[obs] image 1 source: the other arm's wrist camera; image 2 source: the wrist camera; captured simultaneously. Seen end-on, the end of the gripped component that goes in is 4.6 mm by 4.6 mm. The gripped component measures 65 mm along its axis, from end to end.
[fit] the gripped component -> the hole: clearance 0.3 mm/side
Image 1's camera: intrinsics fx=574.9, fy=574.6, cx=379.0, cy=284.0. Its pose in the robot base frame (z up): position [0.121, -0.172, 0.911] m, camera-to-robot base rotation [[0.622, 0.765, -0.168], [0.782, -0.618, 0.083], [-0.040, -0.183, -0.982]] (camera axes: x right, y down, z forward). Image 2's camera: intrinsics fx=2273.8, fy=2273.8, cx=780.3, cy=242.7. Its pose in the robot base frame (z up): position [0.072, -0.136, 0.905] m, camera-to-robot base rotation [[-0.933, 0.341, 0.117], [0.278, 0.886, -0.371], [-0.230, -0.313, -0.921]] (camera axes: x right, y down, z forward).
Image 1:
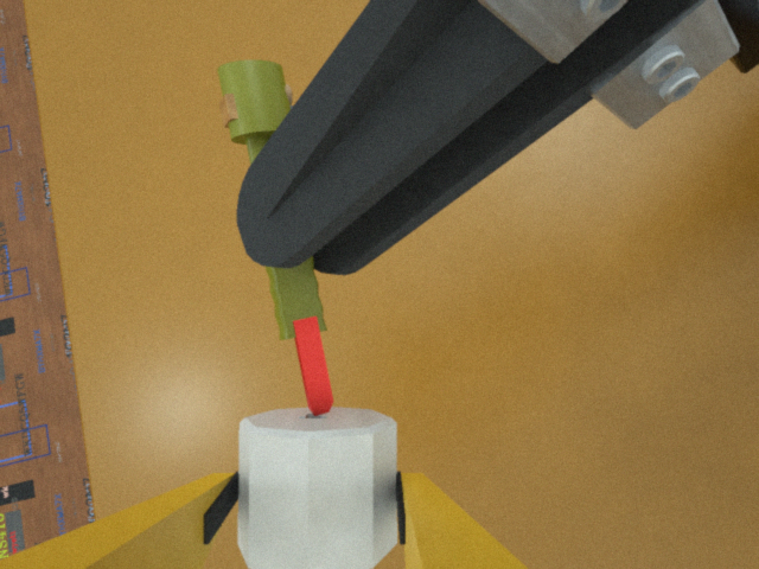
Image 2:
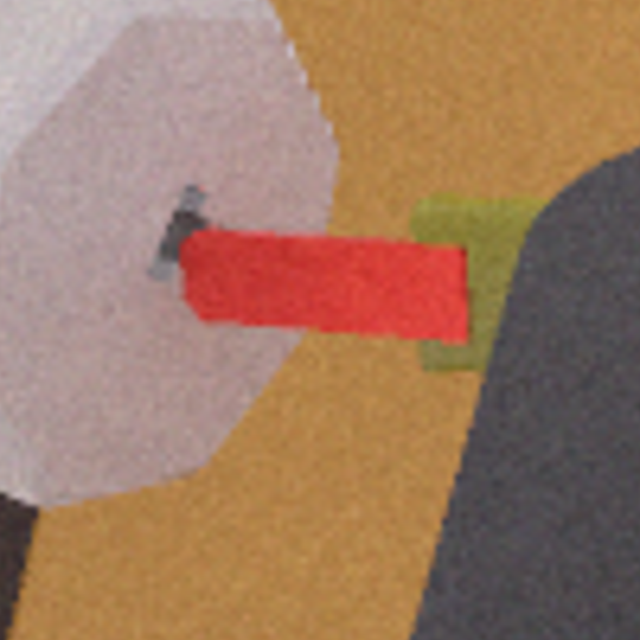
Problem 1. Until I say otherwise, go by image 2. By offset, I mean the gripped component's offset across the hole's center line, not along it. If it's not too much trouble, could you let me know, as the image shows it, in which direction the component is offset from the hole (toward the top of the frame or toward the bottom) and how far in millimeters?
Toward the bottom of the frame, 1 mm
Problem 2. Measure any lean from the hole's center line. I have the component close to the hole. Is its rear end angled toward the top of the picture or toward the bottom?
Top
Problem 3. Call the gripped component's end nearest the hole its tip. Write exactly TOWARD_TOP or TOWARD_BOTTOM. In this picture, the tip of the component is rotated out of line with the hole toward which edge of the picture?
TOWARD_BOTTOM
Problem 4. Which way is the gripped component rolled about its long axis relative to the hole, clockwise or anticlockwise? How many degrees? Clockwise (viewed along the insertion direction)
Anticlockwise, 29 degrees
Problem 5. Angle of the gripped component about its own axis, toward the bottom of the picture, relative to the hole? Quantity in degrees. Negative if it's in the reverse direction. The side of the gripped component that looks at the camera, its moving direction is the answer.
29
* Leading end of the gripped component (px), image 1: (319, 413)
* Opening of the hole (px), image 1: (313, 416)
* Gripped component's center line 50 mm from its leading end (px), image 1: (266, 149)
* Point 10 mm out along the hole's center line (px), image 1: (313, 361)
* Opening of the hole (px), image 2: (197, 243)
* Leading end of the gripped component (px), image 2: (198, 266)
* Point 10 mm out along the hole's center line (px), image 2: (348, 293)
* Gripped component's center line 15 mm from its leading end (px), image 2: (443, 283)
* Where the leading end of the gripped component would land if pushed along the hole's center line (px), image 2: (192, 264)
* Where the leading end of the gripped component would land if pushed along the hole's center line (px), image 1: (319, 415)
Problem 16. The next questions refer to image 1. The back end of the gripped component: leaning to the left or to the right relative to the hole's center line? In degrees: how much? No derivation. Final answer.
Left, 12 degrees
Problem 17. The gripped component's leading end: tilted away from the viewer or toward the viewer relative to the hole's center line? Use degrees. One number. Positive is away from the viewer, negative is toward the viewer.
1
